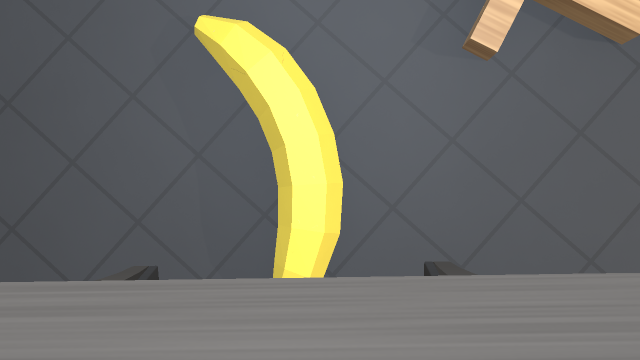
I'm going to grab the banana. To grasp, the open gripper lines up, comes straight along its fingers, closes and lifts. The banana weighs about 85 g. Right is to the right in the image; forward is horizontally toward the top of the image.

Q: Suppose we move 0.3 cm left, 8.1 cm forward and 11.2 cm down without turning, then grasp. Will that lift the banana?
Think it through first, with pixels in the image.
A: Open fingertips: (230, 76) and (373, 73)
Their height above the table: 2.4 cm
Way in: clear.
The fingers overlap it by 0.5 cm from their tips.
They meet a corner or a slope.
That's too steep for friction to hold.
Answer: No
